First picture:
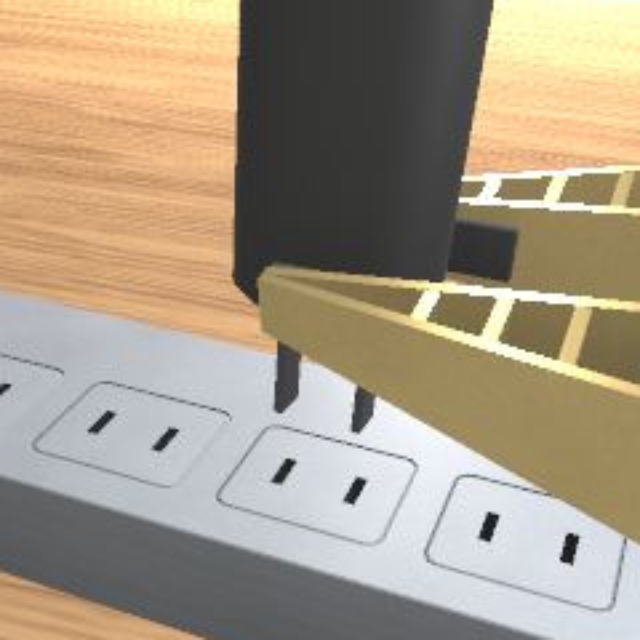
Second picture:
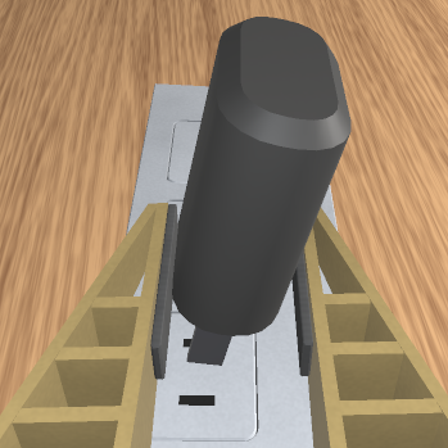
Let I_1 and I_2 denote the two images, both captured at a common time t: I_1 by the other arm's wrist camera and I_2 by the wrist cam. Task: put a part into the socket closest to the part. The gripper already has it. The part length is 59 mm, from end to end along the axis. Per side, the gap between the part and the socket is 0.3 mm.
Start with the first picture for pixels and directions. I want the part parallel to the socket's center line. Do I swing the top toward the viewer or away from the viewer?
toward
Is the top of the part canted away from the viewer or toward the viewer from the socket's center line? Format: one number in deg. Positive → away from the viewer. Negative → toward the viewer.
+8.0
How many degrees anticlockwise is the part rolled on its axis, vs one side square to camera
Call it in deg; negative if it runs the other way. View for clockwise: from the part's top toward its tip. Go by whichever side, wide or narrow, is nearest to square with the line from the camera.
-18.2
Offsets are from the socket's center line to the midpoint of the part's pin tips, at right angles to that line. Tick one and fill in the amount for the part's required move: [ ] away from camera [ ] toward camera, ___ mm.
Toward camera, 1.0 mm
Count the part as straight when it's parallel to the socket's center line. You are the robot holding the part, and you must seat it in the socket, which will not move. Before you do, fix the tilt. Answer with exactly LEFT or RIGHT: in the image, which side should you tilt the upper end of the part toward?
LEFT
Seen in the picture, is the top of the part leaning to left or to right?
right
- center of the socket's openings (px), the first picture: (319, 480)
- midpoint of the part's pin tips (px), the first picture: (323, 415)
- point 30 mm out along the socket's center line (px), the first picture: (322, 317)
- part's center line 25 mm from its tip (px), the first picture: (339, 254)
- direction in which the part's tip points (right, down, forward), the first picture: [-0.09, 0.80, 0.59]
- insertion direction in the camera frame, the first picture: [-0.02, 0.71, 0.70]
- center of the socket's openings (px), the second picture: (198, 370)
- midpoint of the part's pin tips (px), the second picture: (205, 331)
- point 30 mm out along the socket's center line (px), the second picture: (202, 266)
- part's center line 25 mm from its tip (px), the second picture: (233, 239)
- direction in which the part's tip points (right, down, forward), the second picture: [-0.24, 0.77, 0.59]
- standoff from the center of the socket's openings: 12.6 mm
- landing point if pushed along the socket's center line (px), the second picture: (204, 371)
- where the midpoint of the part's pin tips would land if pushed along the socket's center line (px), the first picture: (321, 477)
